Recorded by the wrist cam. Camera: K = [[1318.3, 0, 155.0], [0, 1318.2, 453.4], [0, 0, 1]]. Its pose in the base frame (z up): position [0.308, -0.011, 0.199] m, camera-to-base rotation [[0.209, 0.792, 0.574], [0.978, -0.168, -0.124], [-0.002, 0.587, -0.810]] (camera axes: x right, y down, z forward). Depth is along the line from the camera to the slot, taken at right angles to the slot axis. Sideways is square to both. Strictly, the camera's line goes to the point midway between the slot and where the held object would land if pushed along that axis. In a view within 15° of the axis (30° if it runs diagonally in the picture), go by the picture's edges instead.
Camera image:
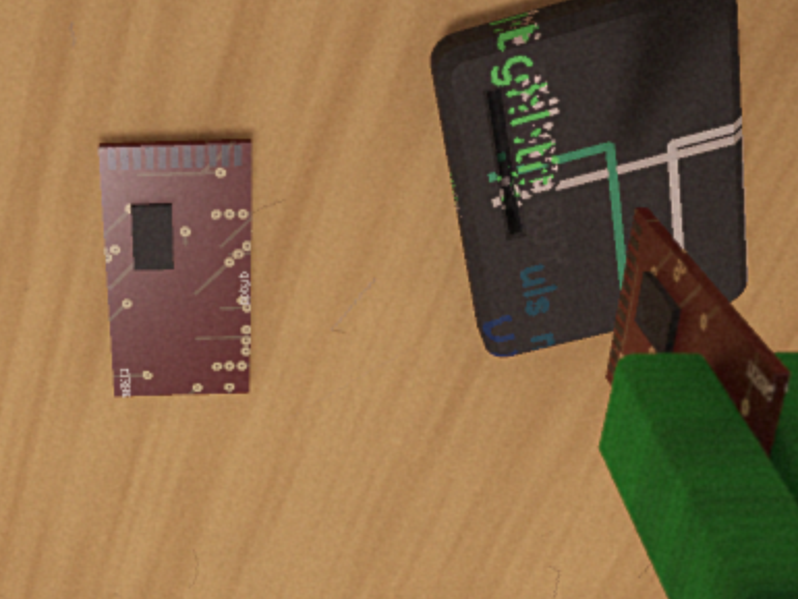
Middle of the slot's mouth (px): (505, 166)
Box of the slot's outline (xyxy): [487, 89, 522, 236]
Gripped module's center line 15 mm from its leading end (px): (659, 343)
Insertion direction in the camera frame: [0.00, -0.59, 0.81]
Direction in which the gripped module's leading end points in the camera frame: [0.03, -0.50, 0.86]
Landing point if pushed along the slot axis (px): (555, 175)
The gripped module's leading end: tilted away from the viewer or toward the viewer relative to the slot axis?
Away
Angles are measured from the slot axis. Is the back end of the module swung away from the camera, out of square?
No
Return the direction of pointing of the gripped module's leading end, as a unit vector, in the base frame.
[0.10, 0.00, -0.99]
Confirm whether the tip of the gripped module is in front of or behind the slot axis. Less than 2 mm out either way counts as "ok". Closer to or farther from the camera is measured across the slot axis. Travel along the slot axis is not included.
Behind
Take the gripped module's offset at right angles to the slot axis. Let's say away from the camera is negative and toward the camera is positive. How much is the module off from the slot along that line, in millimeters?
-5.9 mm
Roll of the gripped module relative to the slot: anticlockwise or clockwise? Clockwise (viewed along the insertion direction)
Clockwise
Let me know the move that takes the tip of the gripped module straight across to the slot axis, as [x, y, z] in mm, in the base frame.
[-3.3, -7.5, 0.0]
